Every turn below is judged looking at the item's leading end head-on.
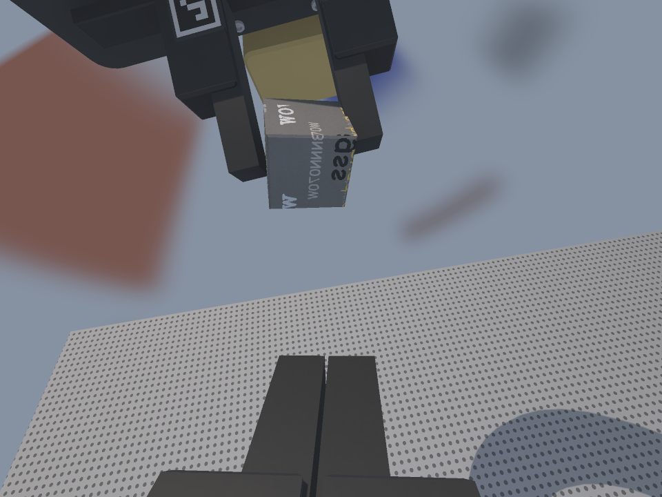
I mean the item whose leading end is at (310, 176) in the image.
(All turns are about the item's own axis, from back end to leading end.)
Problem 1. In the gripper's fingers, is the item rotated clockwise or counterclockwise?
clockwise
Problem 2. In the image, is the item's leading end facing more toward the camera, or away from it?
toward
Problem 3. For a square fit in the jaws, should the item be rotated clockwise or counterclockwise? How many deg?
counterclockwise, 18 degrees
